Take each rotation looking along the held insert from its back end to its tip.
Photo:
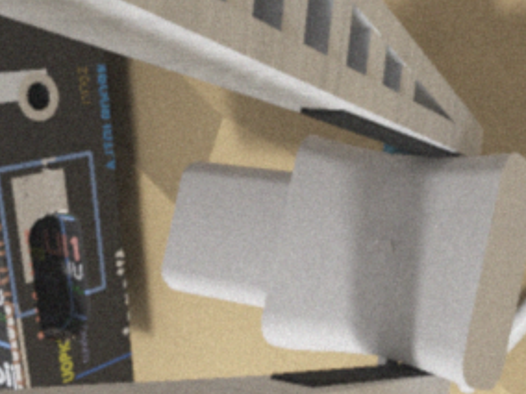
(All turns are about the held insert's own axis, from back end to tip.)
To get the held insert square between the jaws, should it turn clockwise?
No

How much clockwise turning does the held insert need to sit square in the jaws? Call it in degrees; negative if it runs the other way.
-8
